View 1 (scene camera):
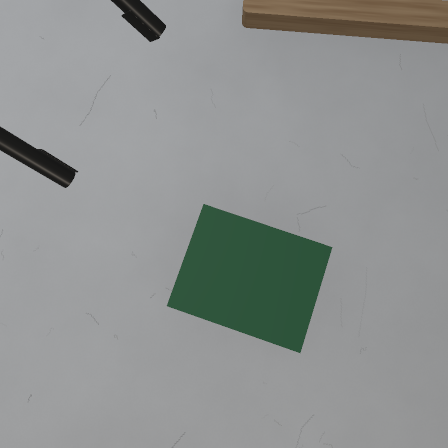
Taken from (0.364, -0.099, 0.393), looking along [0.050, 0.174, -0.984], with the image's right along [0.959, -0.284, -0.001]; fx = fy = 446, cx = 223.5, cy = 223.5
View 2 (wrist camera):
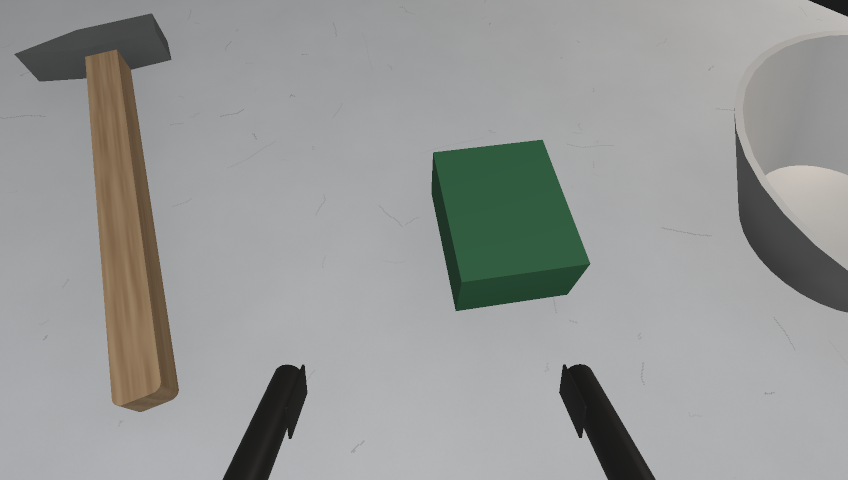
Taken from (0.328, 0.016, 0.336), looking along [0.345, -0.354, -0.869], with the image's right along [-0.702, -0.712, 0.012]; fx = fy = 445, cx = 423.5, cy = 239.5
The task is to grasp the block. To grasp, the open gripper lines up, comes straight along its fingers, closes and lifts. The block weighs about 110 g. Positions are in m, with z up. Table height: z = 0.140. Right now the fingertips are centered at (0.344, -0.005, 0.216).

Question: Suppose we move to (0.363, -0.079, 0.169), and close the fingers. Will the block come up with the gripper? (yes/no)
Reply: yes
